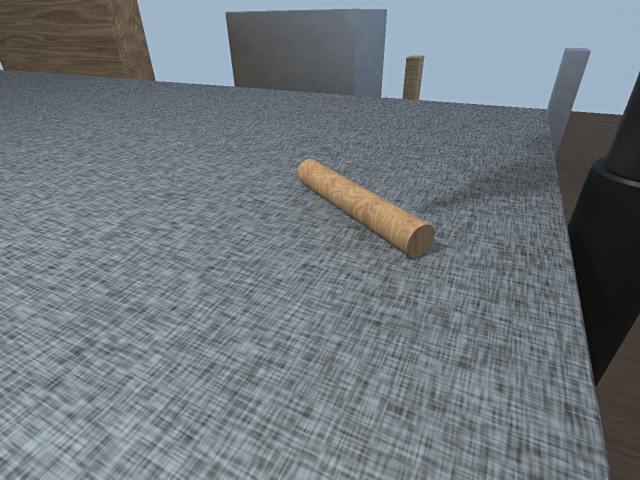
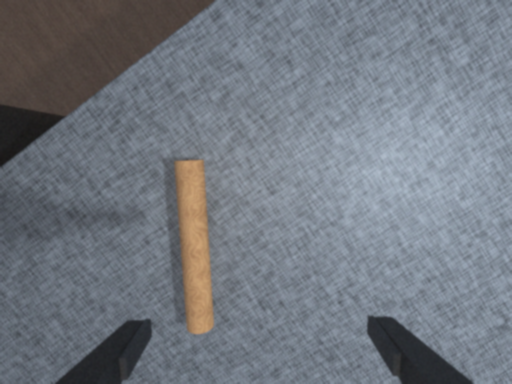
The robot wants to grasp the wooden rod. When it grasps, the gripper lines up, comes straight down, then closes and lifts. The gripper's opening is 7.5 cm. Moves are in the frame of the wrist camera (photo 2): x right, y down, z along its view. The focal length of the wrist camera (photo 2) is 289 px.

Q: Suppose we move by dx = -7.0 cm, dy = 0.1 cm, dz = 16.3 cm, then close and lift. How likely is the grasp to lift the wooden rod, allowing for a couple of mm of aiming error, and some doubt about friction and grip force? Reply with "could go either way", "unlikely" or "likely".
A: could go either way

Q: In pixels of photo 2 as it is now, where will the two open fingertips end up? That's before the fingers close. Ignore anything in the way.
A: (139, 244) and (221, 243)
